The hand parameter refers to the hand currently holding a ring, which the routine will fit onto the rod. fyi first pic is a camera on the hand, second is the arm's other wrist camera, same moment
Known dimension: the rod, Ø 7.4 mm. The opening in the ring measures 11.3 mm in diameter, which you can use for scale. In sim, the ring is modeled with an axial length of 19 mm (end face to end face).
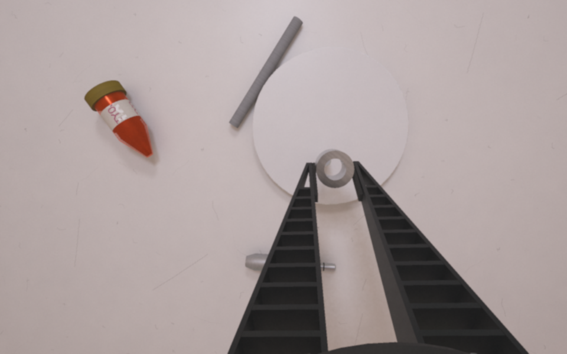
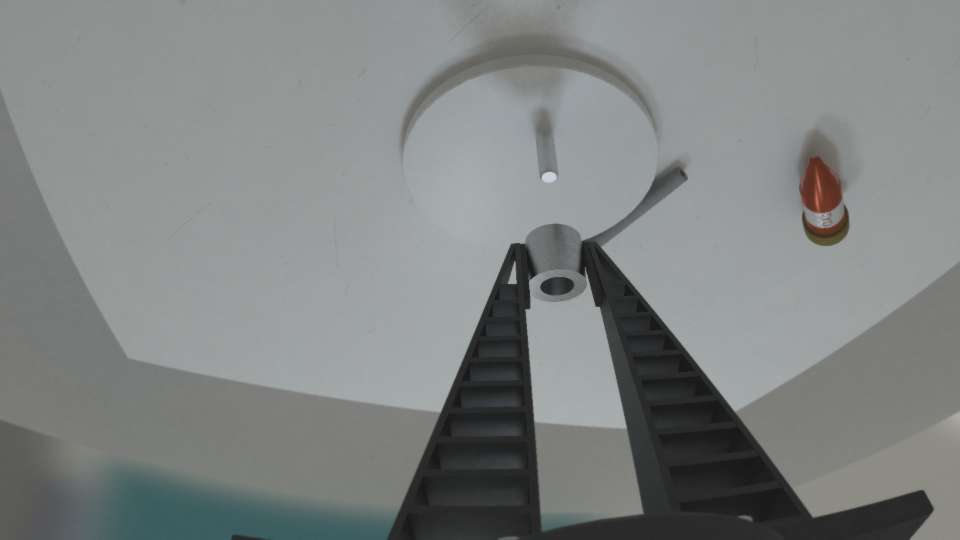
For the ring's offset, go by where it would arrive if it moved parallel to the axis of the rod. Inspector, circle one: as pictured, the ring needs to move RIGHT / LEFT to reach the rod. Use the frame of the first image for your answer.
Left

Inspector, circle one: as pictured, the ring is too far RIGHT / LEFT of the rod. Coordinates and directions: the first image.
Right

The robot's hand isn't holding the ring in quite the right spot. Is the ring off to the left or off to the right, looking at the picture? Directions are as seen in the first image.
It's off to the right.
